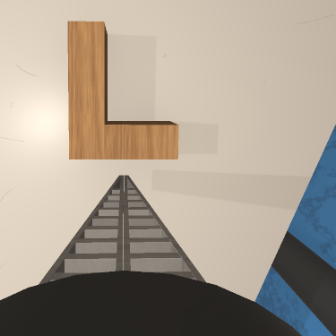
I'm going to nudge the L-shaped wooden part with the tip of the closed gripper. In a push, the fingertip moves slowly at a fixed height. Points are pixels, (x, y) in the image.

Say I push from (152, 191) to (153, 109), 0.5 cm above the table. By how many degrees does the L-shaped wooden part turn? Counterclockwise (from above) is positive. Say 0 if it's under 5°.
33
